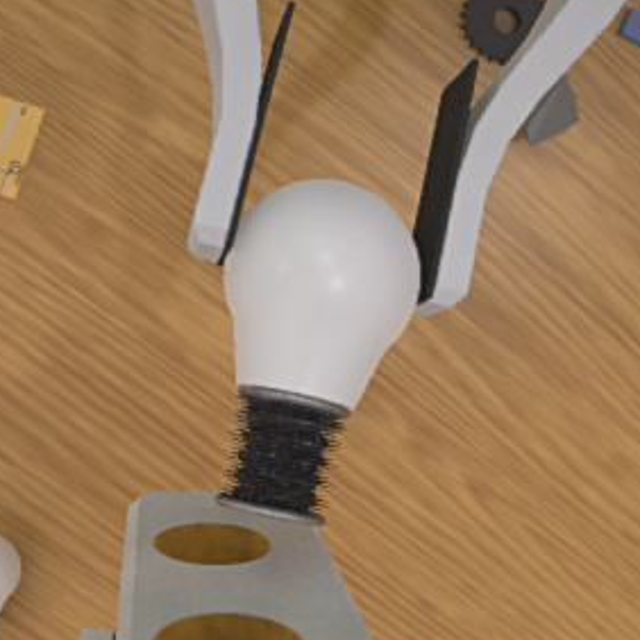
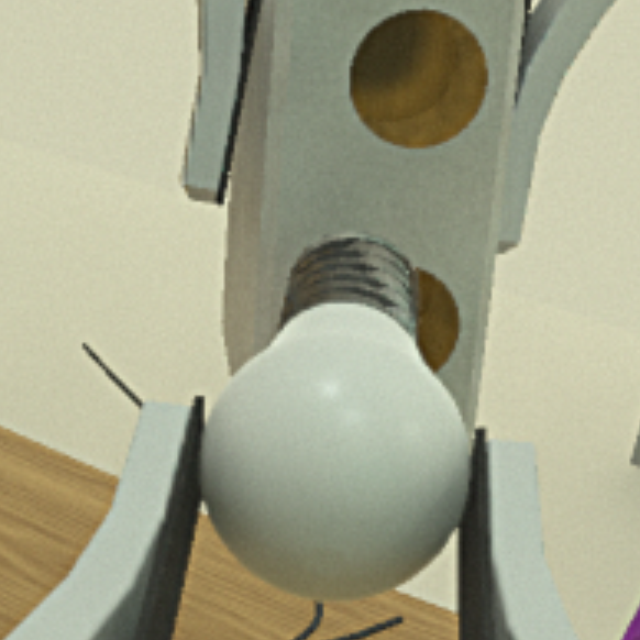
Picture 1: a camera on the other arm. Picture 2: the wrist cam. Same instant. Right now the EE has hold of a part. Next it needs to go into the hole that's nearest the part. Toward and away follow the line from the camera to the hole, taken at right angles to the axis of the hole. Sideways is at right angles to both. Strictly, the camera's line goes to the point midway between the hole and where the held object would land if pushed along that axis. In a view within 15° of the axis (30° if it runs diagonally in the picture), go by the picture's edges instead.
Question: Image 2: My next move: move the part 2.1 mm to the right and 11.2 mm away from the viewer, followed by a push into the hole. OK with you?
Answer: Not yet. Swing the part's back end 17° to the right and 7° toward the viewer, pivoting on its leading end. Then make that move, and push it straight in.
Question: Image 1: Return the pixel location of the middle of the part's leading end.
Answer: (269, 514)
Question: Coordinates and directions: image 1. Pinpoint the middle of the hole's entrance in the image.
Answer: (212, 542)
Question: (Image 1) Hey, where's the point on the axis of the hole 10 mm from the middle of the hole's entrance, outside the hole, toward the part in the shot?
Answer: (214, 480)
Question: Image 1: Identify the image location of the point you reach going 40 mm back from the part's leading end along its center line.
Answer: (329, 244)
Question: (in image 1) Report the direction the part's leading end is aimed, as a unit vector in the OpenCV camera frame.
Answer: [-0.21, 0.98, 0.04]
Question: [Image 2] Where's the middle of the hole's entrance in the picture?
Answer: (394, 329)
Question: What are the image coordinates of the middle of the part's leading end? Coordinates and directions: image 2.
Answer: (354, 285)
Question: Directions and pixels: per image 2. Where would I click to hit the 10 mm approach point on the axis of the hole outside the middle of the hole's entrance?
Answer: (408, 357)
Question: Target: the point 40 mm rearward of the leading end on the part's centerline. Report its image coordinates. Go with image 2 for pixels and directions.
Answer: (331, 498)
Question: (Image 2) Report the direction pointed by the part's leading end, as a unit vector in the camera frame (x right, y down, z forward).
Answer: [0.00, -0.51, 0.86]
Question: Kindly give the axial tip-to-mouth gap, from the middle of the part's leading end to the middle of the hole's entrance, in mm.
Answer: 7.6 mm
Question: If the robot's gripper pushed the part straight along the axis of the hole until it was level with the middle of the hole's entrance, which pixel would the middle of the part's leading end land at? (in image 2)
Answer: (345, 266)
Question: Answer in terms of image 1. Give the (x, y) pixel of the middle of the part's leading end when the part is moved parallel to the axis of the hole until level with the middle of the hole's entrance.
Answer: (266, 564)
